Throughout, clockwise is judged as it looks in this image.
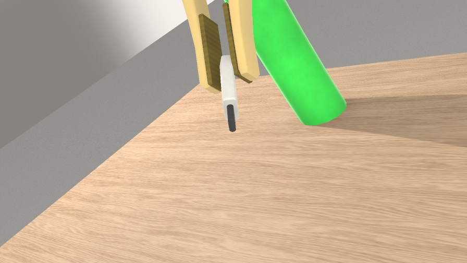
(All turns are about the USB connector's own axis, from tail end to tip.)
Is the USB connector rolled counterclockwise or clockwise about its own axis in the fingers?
clockwise
